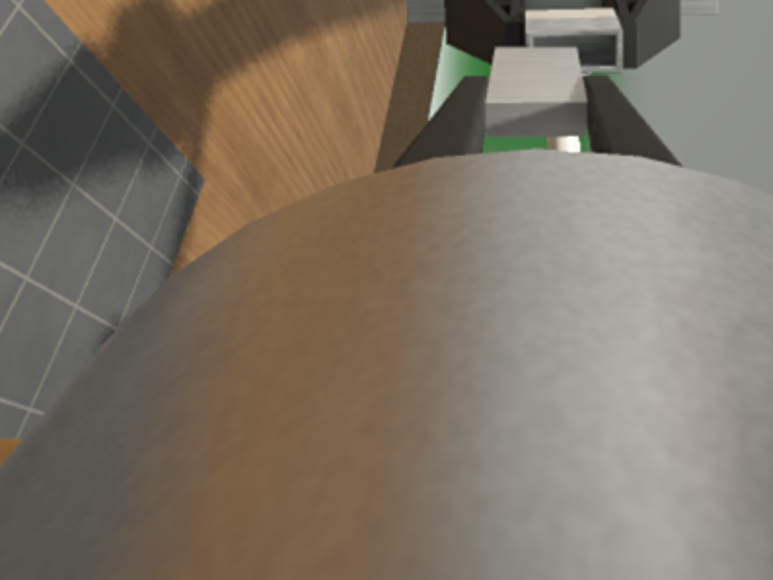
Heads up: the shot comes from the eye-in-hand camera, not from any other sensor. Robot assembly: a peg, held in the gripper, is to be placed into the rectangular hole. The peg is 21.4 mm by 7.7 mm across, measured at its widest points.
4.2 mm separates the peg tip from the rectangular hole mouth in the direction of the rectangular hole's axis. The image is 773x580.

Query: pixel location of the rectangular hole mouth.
(574, 52)
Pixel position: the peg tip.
(536, 61)
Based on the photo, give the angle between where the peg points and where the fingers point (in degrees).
0.0°
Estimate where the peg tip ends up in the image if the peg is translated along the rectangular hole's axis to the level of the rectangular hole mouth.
(536, 56)
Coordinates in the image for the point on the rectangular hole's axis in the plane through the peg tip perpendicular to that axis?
(574, 57)
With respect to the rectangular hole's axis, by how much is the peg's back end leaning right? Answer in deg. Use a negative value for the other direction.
0.0
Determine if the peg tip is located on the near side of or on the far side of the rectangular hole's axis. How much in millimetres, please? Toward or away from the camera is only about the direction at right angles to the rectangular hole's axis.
Far side, 0.2 mm
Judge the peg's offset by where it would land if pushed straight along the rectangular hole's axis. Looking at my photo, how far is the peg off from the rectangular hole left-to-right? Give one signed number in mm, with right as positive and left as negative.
-10.3 mm
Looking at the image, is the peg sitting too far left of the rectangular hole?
Yes
